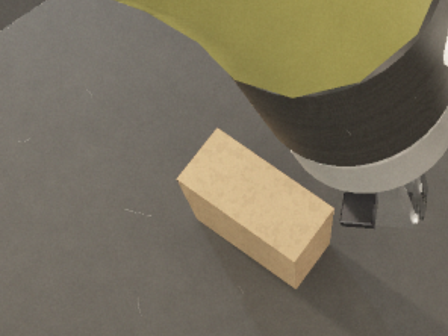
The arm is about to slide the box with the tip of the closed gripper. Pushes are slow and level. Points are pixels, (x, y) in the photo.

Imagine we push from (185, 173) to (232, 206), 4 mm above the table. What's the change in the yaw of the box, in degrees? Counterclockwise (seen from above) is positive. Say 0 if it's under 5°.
0
